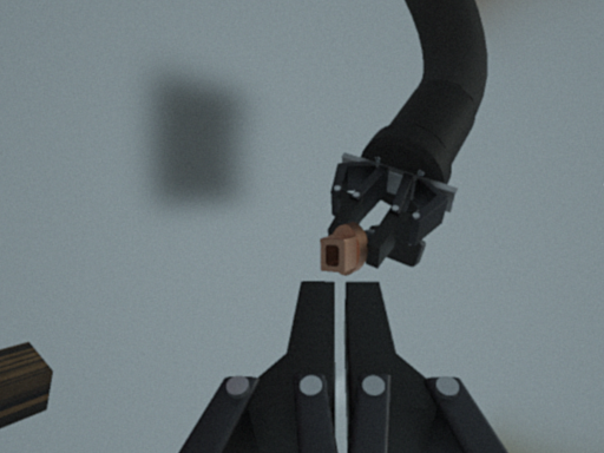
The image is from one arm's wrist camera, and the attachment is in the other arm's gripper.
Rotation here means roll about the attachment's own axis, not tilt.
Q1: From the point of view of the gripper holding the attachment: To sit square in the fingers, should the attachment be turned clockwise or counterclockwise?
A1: Counterclockwise
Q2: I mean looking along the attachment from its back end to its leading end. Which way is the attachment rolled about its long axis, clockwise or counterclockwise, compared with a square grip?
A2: Clockwise
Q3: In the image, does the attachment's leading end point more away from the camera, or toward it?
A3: Toward
